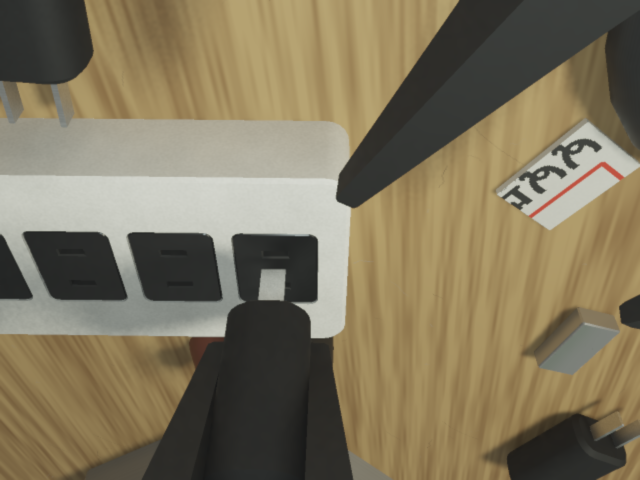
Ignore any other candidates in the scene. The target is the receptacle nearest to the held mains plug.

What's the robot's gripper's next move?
It's lined up and straight, so guide it straight in.
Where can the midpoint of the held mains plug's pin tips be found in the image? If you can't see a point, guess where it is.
[275, 286]
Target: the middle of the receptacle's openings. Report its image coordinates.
[276, 270]
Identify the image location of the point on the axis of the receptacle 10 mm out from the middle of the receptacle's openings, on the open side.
[274, 298]
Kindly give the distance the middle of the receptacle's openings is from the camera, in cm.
17.4 cm
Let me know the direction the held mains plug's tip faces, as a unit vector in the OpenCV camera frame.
[0.01, -0.70, 0.71]
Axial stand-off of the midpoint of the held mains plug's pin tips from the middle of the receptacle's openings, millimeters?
6 mm
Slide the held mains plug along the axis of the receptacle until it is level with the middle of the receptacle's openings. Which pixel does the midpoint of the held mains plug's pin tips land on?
[276, 270]
